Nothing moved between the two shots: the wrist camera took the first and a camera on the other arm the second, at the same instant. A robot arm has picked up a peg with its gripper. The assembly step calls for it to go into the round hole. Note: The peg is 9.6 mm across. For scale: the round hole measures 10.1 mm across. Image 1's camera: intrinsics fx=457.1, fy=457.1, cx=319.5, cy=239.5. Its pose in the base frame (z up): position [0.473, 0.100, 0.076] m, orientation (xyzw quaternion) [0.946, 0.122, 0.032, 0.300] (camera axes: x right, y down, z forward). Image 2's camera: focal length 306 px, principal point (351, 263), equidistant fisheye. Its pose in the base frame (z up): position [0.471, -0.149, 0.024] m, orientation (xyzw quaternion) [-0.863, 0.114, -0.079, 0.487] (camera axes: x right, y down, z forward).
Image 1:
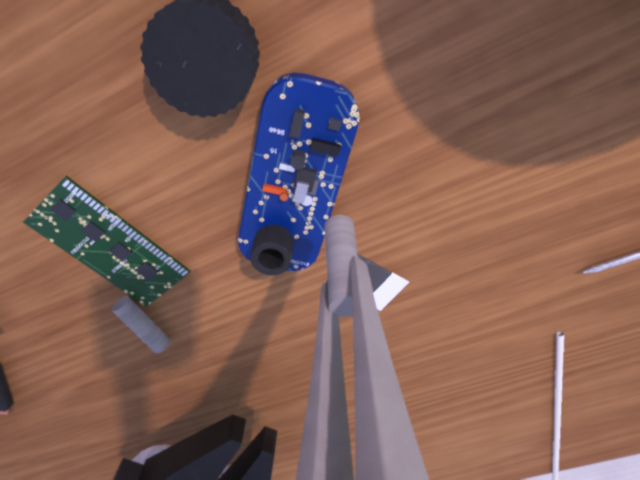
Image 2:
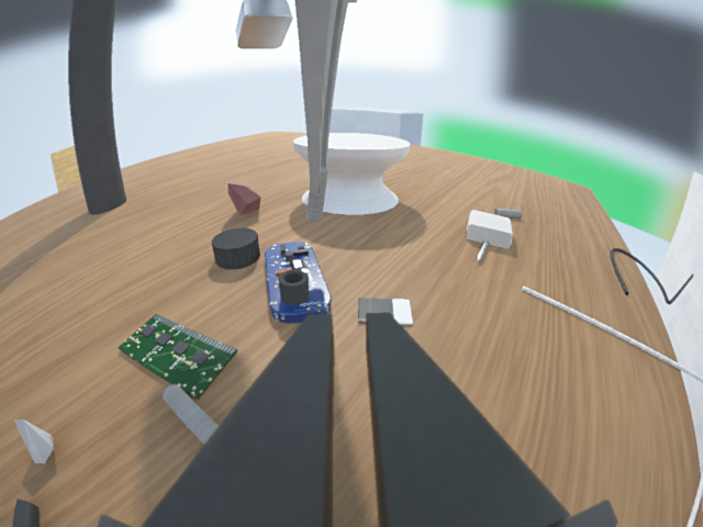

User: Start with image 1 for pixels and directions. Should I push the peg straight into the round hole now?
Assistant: Not yet. Tilt the peg's tail end 4 degrees to the left and 11 degrees toward the viewer, pivoting on its tip. Shift the peg 23.2 mm to the left and 30.5 mm away from the viewer. Then push it straight in.
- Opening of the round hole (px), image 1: (270, 260)
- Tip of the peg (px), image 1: (339, 225)
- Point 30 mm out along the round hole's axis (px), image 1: (261, 314)
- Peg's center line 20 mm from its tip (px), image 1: (343, 273)
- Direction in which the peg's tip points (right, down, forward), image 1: [-0.03, -0.72, 0.69]
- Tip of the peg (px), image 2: (314, 218)
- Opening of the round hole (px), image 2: (293, 277)
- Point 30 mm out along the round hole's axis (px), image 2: (289, 225)
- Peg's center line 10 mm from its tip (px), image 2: (315, 203)
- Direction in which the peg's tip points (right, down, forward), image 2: [-0.16, 0.76, 0.62]
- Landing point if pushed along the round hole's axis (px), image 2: (315, 244)
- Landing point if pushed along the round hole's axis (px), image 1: (338, 197)
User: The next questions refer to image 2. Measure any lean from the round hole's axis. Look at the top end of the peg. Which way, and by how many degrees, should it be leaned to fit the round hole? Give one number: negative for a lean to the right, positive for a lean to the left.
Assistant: +6°
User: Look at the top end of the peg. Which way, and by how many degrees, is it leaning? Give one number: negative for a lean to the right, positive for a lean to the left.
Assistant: -6°
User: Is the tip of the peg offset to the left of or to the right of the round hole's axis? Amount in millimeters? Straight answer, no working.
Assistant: Right, 13.8 mm
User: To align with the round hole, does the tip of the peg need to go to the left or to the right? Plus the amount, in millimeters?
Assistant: Left, 13.8 mm
